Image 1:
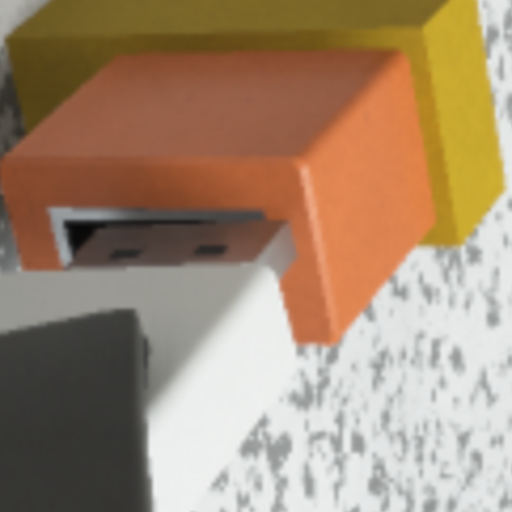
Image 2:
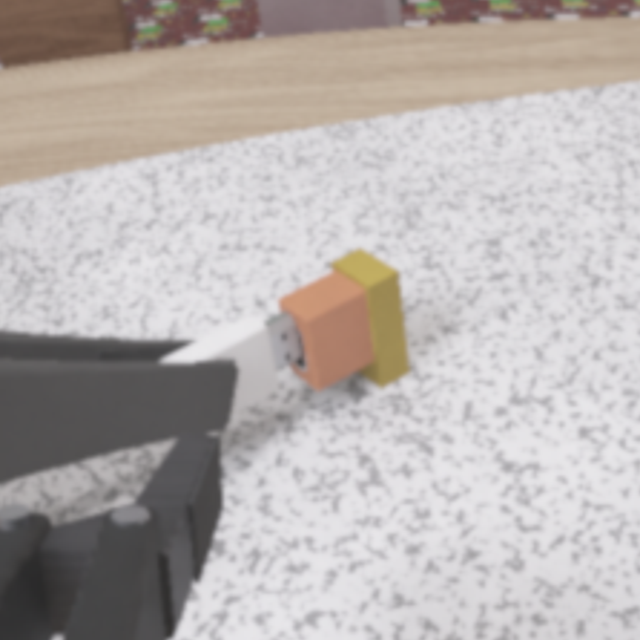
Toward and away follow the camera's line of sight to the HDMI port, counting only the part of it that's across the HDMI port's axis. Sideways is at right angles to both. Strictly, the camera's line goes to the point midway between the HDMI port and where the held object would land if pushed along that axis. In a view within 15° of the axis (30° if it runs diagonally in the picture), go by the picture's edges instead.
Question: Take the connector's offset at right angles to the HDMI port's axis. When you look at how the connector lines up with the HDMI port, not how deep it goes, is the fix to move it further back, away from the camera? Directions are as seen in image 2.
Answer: Yes
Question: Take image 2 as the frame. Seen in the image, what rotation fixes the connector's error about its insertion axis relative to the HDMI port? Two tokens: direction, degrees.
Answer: clockwise 2
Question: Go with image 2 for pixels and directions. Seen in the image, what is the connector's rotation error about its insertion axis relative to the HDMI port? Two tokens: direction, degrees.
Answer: anticlockwise 2
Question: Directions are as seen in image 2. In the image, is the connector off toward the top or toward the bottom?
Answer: Top
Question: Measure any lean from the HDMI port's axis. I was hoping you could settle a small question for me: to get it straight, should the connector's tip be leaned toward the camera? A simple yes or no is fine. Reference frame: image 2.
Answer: Yes
